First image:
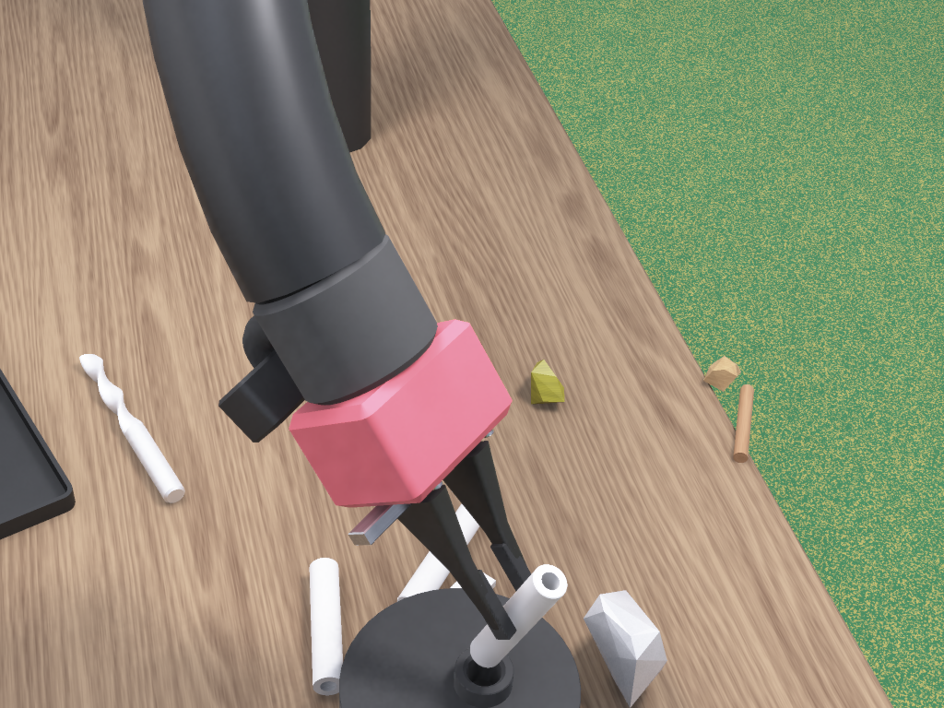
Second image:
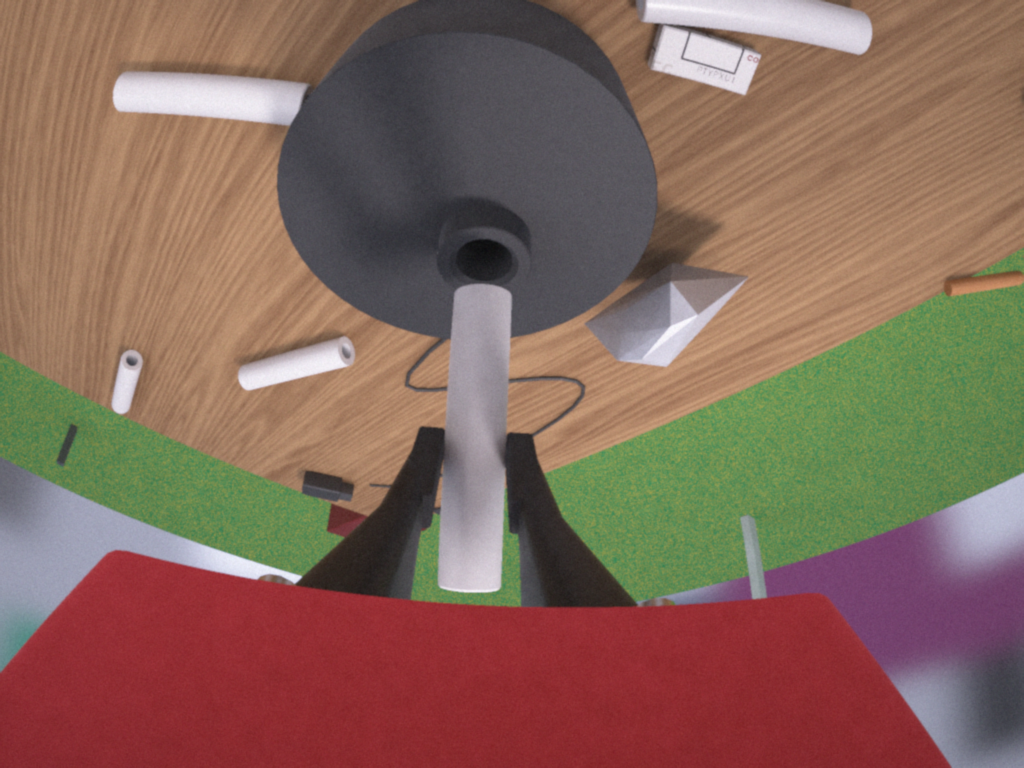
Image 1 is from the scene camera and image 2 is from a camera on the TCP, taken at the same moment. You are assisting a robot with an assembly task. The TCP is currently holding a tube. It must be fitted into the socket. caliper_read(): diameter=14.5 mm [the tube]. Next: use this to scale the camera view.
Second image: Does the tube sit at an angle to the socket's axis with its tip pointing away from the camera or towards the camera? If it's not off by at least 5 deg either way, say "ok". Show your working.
If it were straight, the tube would be seen about 46° from end-on
It's seen about 67° from end-on
Its tail end leans 67 - 46 = 21° away from the camera, so its tip points towards the camera
=> Towards
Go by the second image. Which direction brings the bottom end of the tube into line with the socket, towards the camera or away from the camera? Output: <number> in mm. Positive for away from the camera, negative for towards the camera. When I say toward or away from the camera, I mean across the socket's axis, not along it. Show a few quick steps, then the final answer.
The second image: tip at [483, 295], socket at [483, 264]
The first image: tip at [485, 651], socket at [484, 669]
Let g be the gap along the axis, d the offset away from the second image's camera, and s the offset to the right in the second image
s ≈ 0.4 mm
In the second image it looks 7.9 mm out along the axis: 0.67 g + 0.74 d = 7.9
In the first image it looks 7.4 mm out along the axis: 0.58 g - 0.41 d + 0.71 s = 7.4
Solving: g = 12.1 mm, d = -0.3 mm
=> 0.3
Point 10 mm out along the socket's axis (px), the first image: [485, 655]
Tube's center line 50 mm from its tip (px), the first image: [530, 603]
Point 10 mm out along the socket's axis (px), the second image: [481, 290]
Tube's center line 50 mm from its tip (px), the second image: [472, 498]
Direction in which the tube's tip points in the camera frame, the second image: [0.04, -0.97, 0.24]
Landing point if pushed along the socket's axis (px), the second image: [485, 263]
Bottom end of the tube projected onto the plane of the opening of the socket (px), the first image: [484, 668]
